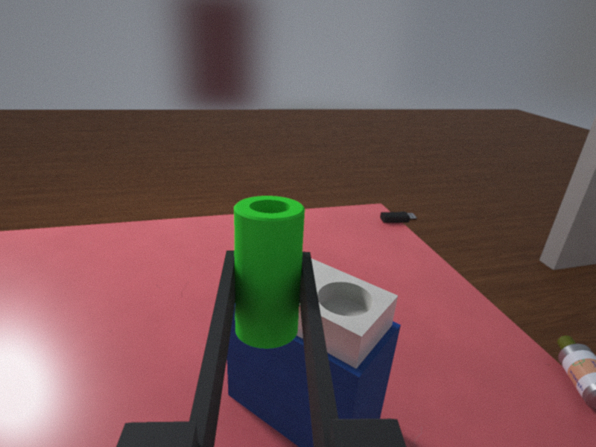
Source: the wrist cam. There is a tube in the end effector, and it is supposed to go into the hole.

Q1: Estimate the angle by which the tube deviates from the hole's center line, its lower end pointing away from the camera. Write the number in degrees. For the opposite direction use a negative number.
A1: -5.2
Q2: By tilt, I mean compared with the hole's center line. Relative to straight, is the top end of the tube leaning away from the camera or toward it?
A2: It leans 5.2 degrees away from the camera.
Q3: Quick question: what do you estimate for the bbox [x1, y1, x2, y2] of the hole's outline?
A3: [317, 281, 372, 316]
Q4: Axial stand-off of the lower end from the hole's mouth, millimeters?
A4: 3.5 mm
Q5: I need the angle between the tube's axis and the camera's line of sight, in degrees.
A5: 53.7
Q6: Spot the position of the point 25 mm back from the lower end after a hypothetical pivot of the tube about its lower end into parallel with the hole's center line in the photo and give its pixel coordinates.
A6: (268, 276)
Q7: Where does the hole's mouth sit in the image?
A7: (345, 297)
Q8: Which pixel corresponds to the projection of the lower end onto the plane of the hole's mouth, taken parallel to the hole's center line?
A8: (266, 334)
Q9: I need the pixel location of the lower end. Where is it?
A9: (266, 328)
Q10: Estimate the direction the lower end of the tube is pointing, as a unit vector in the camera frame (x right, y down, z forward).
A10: [-0.05, 0.92, 0.38]
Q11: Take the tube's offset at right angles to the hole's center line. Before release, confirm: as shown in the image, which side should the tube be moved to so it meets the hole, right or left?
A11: Right
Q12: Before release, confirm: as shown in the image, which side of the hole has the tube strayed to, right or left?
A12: Left
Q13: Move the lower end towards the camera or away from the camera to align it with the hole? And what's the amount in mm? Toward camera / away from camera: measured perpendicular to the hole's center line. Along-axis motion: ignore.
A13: 29.5 mm away
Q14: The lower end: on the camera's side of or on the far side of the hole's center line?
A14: camera's side
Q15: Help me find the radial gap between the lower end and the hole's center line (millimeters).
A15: 44.1
